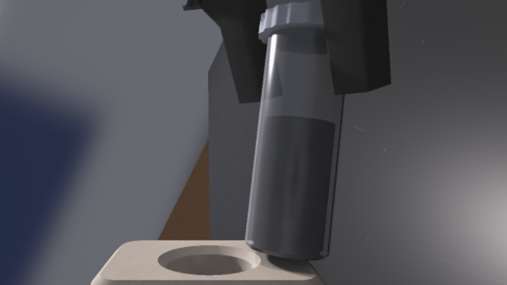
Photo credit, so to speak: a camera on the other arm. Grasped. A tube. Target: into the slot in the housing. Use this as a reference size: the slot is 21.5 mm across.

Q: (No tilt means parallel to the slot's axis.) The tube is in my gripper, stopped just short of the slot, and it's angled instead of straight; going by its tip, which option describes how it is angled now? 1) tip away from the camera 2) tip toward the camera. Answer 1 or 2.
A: 2

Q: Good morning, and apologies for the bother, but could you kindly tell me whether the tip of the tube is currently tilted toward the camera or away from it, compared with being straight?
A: Toward

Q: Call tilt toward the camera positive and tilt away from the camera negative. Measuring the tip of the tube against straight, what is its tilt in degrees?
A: +5°

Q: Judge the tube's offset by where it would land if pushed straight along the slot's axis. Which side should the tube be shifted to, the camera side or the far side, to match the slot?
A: The camera side, 3 mm.

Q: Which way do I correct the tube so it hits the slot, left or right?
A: left

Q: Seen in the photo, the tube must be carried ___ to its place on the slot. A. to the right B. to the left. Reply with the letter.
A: B

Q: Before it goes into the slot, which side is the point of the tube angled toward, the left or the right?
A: It's angled toward the left.

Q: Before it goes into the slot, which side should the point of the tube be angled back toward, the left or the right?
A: It should be angled back toward the right.
